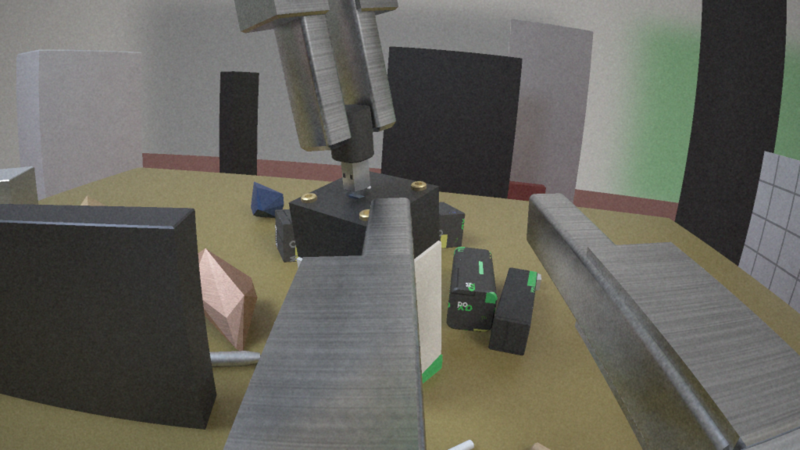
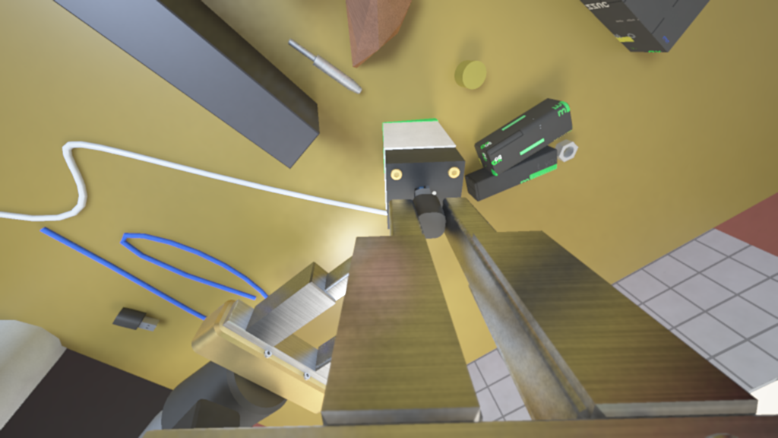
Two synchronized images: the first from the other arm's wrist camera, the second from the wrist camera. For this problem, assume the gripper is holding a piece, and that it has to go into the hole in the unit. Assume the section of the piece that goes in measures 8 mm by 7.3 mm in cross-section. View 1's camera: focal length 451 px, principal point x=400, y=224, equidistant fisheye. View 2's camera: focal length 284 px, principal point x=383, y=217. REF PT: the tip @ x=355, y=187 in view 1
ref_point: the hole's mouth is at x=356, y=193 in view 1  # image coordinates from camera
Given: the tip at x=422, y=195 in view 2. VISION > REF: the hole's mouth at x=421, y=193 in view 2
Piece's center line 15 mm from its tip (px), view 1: x=352, y=149
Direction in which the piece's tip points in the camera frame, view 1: [0.05, 0.89, 0.45]
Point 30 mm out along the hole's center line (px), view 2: x=429, y=223
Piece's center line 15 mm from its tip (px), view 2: x=426, y=209
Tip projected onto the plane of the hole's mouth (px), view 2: x=421, y=193
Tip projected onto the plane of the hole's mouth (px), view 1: x=356, y=193

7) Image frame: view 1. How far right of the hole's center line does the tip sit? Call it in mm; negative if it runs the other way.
0
